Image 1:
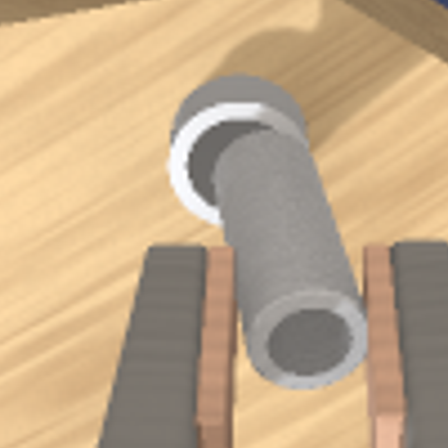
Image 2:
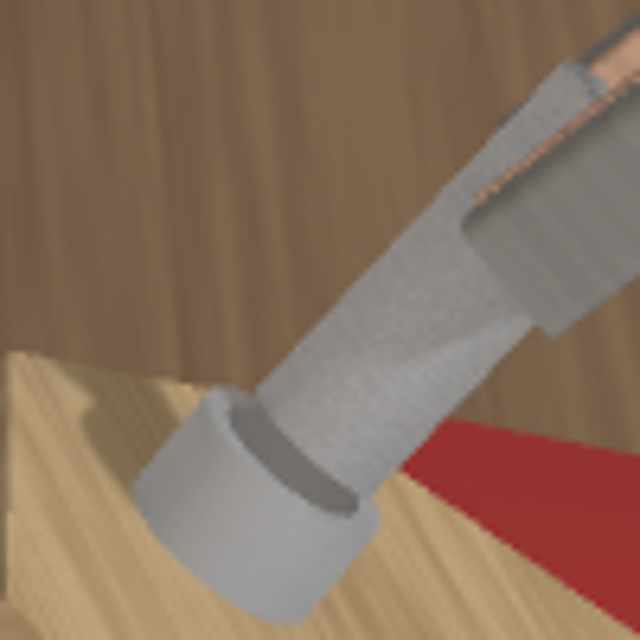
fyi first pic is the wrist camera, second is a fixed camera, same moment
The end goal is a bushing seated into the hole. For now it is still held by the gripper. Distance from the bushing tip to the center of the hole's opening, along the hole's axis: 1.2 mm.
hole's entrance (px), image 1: [240, 166]
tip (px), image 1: [264, 175]
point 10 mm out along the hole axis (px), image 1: [241, 206]
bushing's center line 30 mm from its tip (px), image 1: [307, 333]
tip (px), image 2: [315, 441]
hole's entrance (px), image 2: [293, 460]
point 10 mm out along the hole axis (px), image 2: [383, 353]
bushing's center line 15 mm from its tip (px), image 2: [461, 285]
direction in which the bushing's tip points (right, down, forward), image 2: [-0.67, 0.72, 0.16]
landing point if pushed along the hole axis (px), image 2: [304, 454]
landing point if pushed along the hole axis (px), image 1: [264, 170]
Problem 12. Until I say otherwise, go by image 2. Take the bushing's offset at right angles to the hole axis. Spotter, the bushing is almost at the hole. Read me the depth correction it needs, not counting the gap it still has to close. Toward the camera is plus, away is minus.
+2.6 mm
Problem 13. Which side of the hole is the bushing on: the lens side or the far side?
the far side
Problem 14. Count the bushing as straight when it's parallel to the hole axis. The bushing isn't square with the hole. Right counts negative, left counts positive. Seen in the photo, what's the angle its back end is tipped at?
-3°
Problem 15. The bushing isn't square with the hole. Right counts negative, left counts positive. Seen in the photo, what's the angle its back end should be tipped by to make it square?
3°
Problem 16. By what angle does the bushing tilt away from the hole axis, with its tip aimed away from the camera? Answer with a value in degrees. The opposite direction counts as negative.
-6
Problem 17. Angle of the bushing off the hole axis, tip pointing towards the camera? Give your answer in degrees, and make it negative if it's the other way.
6
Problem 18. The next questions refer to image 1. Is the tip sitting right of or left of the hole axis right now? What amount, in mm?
right, 2.5 mm
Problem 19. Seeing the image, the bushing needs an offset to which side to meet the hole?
The left
